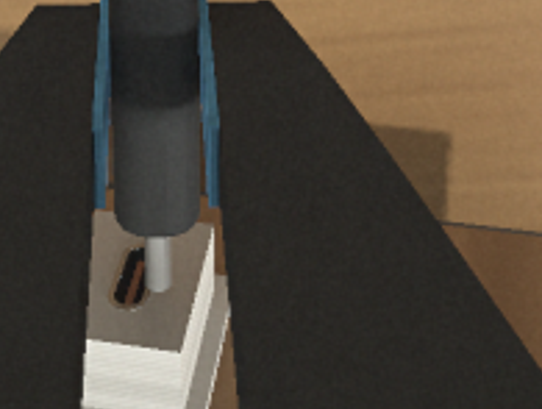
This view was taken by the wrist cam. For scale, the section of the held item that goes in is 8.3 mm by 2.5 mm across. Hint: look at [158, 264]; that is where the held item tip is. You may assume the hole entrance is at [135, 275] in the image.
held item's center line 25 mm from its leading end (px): [154, 39]
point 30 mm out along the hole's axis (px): [128, 10]
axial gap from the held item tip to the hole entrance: 3.2 mm
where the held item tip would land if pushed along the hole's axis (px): [158, 291]
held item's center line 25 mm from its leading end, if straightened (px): [154, 39]
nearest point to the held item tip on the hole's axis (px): [134, 249]
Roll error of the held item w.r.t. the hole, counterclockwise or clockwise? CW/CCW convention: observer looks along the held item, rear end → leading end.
counterclockwise
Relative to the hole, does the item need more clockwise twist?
Yes.
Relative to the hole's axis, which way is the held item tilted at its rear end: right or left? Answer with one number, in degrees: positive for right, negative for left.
0.0
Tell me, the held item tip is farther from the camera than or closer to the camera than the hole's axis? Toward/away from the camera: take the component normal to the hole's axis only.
closer
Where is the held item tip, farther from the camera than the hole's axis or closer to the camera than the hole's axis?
closer
